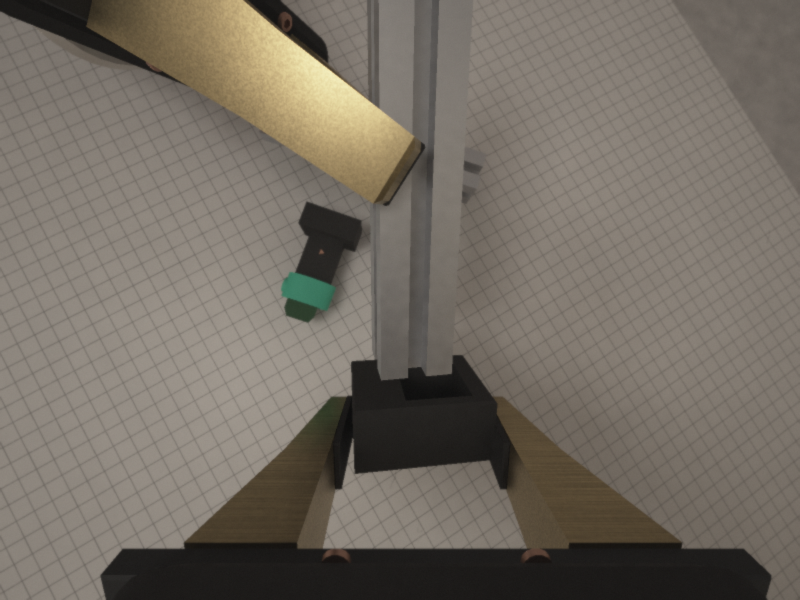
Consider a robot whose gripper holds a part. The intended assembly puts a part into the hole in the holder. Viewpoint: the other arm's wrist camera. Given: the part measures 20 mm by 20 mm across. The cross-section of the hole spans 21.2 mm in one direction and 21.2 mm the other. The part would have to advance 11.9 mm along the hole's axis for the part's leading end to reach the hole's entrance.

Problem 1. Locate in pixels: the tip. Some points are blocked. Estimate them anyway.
[409, 360]
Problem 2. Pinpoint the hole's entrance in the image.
[431, 380]
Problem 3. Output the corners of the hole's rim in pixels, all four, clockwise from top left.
[396, 367], [453, 364], [472, 395], [405, 400]
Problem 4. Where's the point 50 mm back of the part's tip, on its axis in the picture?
[412, 187]
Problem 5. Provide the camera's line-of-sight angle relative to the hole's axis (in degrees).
61°
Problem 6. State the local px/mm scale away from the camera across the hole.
1.5
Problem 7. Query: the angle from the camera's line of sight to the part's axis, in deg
64°
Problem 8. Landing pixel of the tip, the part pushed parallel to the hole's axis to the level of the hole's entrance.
[408, 395]
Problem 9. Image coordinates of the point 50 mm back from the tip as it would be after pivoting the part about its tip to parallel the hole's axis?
[412, 187]
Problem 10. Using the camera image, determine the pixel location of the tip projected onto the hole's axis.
[433, 348]
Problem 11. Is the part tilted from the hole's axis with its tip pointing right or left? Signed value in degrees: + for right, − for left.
0
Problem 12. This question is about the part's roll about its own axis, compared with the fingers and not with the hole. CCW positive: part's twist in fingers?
+29°
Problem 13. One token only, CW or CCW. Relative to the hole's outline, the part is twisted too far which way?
CCW
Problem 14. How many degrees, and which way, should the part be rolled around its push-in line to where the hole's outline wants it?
3° clockwise.
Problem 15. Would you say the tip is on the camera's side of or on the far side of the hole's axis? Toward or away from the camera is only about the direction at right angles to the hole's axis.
camera's side
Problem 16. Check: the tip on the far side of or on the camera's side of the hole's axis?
camera's side
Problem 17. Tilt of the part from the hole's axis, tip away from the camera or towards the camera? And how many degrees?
0°
